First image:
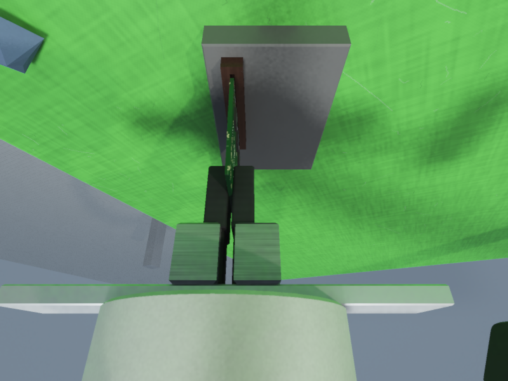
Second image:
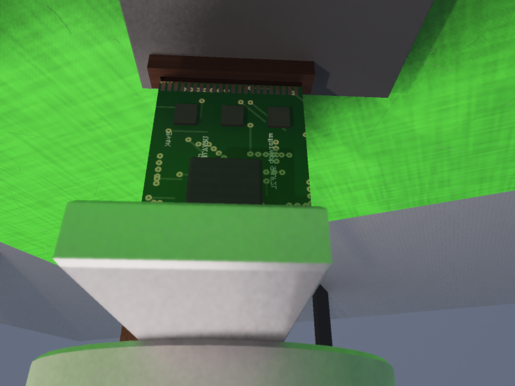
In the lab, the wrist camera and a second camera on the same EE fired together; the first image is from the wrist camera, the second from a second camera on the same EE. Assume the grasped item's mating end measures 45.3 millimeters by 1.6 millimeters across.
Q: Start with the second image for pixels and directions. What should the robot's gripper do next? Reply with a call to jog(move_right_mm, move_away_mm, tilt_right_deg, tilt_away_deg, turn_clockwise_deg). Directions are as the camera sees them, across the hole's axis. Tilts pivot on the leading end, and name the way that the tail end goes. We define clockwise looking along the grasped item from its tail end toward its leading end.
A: jog(0.1, 0.0, 0, 0, 0)
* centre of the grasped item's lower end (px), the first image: [235, 117]
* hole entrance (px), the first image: [235, 115]
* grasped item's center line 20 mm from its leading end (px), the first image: [233, 151]
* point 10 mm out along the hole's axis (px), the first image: [234, 131]
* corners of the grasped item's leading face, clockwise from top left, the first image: [230, 78], [234, 78], [239, 147], [236, 147]
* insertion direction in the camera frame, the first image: [0.00, -0.87, 0.49]
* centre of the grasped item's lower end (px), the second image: [231, 85]
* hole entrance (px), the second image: [231, 81]
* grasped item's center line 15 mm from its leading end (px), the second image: [230, 122]
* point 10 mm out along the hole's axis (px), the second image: [230, 105]
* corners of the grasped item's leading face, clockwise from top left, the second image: [160, 81], [300, 86], [300, 89], [161, 84]
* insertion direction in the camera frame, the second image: [0.00, -0.87, 0.49]
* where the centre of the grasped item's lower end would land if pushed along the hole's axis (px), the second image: [231, 81]
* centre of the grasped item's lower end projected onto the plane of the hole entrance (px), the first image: [235, 115]

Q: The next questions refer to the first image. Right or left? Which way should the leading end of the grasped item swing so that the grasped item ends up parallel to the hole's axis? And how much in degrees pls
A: 0°
